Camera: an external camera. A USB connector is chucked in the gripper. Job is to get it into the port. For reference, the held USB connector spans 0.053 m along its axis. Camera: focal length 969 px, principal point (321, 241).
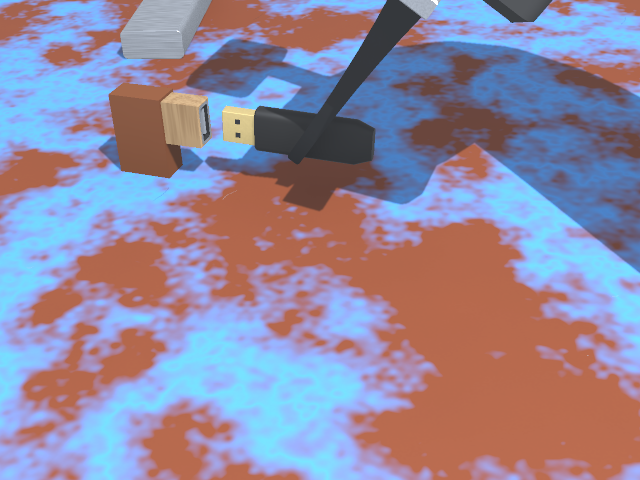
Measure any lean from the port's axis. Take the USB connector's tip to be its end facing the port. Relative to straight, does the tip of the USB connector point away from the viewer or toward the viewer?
toward
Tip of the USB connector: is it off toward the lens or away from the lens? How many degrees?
Toward the lens, 7°
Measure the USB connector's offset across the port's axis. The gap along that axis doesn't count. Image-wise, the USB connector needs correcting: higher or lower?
Lower
